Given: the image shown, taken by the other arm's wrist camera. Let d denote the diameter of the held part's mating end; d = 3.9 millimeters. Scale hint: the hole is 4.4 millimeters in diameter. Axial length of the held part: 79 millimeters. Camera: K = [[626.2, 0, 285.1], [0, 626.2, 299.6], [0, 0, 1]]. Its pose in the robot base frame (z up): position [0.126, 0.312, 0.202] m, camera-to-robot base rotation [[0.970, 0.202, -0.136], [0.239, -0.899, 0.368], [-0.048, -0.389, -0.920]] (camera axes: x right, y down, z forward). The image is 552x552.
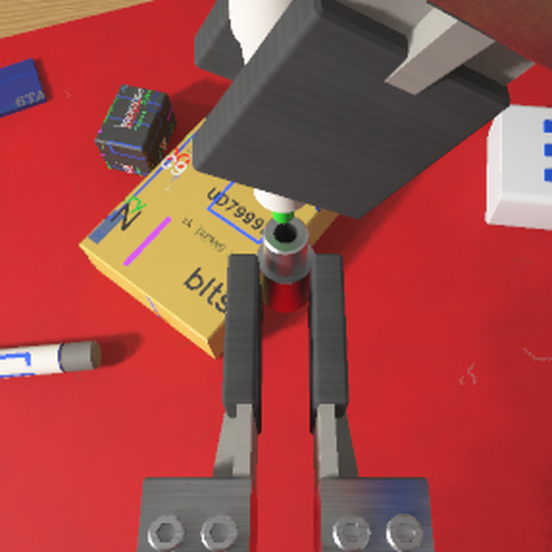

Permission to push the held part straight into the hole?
Not yet. Move the held part 1.1 mm toward the viewer. Then push it straight in.

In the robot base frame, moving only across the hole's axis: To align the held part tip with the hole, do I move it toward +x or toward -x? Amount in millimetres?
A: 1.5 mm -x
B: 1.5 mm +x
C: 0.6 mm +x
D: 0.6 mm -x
C

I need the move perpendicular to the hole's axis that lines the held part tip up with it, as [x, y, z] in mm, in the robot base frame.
[0.6, -1.0, 0.0]

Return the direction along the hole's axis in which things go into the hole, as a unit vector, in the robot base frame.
[-0.04, -0.02, -1.00]

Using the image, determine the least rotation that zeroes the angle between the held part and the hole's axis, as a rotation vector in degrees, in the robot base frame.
[0, 0, 0]

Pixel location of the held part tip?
(283, 214)

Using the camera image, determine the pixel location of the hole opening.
(285, 233)

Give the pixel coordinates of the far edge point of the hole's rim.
(285, 222)

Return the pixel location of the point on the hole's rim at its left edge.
(273, 233)

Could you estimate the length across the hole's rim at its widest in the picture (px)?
24

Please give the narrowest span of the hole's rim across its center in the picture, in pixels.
21

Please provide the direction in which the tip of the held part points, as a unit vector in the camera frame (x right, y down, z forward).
[0.00, 0.40, 0.92]

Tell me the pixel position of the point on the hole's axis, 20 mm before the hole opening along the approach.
(285, 168)

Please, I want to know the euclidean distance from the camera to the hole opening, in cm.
11.5 cm

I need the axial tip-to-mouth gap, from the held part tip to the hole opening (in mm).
4.6

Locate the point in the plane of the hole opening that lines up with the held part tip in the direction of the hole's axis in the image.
(283, 227)
